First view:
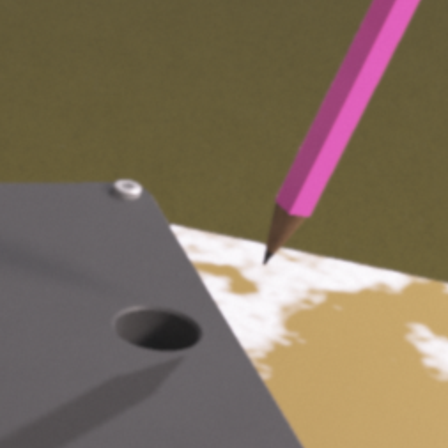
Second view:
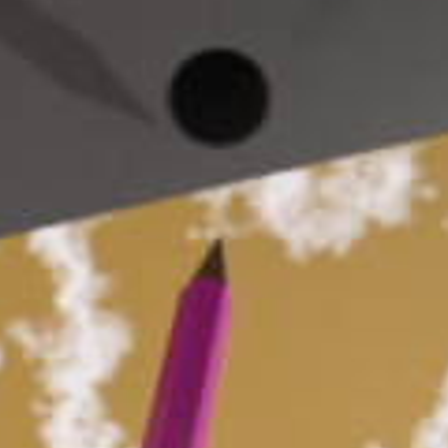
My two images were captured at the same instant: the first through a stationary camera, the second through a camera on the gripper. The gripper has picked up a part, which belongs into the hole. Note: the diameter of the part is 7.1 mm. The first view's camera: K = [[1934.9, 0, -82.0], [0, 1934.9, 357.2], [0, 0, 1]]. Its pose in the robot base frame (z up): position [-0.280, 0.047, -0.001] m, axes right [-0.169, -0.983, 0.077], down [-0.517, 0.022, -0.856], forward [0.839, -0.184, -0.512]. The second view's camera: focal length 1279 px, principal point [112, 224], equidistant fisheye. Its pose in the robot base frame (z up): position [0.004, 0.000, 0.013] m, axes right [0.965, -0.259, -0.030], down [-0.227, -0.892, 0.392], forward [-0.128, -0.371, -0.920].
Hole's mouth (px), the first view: [156, 328]
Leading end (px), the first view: [263, 263]
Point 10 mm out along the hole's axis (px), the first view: [165, 277]
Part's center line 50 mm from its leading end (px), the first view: [386, 19]
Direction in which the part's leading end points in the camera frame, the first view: [-0.26, 0.72, 0.64]
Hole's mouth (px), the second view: [219, 97]
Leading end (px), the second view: [219, 239]
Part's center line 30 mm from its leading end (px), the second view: [187, 380]
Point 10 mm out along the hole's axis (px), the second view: [222, 118]
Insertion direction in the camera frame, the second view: [0.03, -0.39, 0.92]
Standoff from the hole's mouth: 14.9 mm
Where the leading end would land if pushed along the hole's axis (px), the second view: [214, 199]
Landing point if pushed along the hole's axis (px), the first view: [249, 339]

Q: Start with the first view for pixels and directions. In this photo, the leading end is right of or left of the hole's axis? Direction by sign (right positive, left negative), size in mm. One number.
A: 16.1

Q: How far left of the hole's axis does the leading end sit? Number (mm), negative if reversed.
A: -16.1

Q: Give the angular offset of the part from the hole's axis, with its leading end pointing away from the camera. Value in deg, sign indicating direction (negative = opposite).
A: 8

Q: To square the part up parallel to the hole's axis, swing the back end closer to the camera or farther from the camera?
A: Farther

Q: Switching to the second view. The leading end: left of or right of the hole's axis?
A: Left

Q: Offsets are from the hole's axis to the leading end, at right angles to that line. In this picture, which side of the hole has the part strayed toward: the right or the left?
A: It has strayed toward the left.
